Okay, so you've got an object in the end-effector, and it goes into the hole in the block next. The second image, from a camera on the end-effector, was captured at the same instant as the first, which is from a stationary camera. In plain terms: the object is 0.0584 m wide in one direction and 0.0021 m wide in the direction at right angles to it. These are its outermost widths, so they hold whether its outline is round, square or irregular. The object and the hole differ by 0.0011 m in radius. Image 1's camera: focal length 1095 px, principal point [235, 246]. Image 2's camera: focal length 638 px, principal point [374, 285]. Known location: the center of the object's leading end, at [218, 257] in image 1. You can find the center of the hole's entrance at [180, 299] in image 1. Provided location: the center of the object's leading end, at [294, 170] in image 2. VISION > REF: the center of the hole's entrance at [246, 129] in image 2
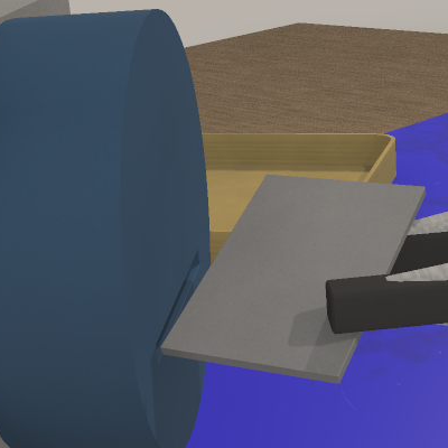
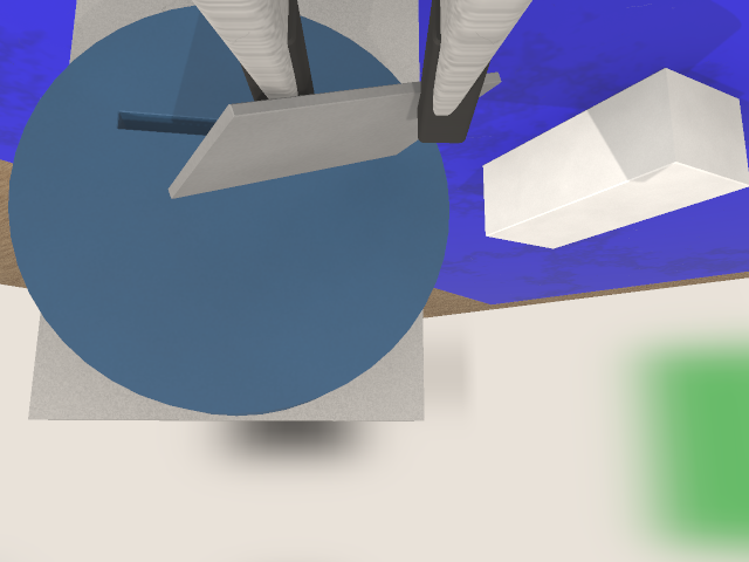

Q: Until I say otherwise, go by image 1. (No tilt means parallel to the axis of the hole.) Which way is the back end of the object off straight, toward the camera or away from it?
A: Toward the camera, by 19°.
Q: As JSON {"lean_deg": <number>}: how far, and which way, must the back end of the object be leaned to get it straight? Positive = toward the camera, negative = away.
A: {"lean_deg": -19}
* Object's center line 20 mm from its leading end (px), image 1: [299, 267]
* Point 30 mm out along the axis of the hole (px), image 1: [304, 296]
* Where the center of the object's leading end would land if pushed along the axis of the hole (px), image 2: [291, 189]
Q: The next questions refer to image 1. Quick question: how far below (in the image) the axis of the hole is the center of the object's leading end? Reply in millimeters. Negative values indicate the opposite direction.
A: -9.6
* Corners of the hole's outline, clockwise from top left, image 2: [119, 111], [367, 131], [367, 147], [117, 128]
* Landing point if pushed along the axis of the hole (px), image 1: [166, 259]
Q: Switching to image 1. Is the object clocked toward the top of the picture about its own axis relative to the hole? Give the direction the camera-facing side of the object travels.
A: No
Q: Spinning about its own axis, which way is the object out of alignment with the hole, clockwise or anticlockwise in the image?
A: It's out anticlockwise.
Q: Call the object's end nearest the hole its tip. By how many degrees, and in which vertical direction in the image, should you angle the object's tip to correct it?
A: 8° down
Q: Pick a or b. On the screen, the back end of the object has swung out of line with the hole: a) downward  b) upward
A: a
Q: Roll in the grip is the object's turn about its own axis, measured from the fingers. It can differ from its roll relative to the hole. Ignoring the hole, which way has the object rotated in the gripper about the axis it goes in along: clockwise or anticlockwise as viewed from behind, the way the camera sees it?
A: anticlockwise
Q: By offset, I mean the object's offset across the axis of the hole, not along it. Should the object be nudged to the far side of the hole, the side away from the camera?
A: Yes
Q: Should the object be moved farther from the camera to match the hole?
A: Yes
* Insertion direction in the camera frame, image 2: [-0.17, 0.21, 0.96]
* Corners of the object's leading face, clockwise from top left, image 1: [265, 175], [267, 182], [163, 352], [160, 345]
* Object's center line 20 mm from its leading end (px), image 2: [333, 135]
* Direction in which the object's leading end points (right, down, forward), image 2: [-0.50, 0.20, 0.84]
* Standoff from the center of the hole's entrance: 11.9 mm
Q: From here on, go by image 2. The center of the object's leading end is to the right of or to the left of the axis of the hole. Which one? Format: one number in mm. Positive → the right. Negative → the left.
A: +11.4
